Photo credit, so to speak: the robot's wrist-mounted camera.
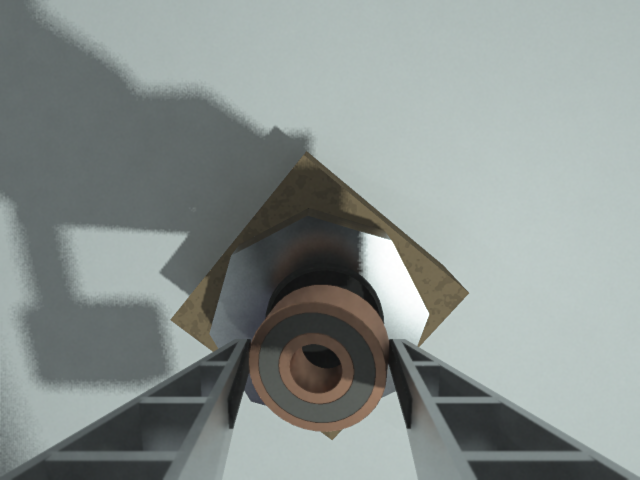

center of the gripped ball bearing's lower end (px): (325, 346)
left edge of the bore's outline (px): (268, 325)
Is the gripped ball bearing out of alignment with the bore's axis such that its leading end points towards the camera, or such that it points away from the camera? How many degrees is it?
towards, 1°
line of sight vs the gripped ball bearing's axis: 27°
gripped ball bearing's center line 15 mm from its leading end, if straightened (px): (325, 368)
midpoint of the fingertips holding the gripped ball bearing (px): (319, 351)
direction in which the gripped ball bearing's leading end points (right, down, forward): [0.18, -0.22, 0.96]
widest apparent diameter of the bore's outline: 111 px
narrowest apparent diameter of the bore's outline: 104 px
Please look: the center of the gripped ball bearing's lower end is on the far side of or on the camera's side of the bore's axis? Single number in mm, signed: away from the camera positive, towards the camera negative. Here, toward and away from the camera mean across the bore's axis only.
-2.7
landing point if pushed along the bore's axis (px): (324, 317)
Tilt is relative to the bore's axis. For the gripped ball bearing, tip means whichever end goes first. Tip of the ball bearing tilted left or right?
Right
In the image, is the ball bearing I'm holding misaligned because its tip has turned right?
Yes
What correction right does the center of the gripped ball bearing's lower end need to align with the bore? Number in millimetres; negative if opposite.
0.0
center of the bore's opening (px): (324, 324)
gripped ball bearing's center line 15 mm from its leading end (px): (316, 368)
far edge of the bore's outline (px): (325, 375)
